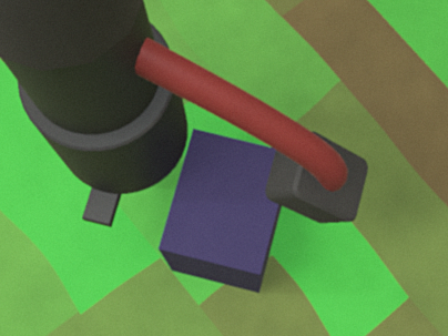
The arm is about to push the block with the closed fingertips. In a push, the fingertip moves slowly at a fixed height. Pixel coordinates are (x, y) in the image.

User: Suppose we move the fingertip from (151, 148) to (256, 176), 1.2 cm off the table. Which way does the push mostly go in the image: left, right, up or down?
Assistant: right

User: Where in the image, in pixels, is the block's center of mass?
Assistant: (228, 215)

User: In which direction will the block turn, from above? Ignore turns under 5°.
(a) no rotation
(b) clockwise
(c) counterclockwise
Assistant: b
